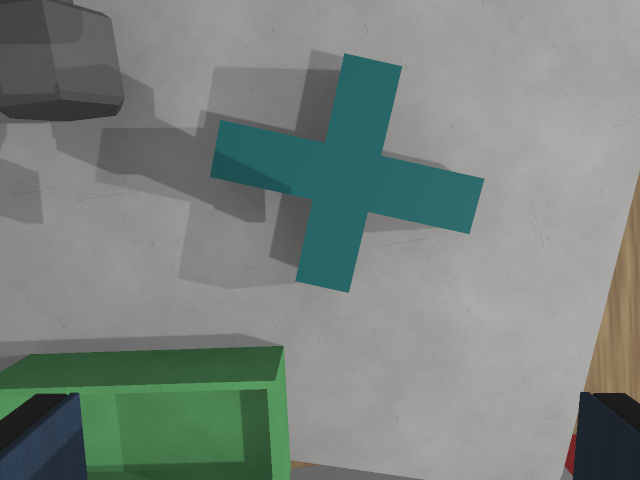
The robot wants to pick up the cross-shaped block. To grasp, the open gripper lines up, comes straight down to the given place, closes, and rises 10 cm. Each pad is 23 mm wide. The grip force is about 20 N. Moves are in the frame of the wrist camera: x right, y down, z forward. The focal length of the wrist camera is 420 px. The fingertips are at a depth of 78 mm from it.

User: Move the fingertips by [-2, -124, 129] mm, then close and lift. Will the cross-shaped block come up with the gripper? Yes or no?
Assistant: Yes
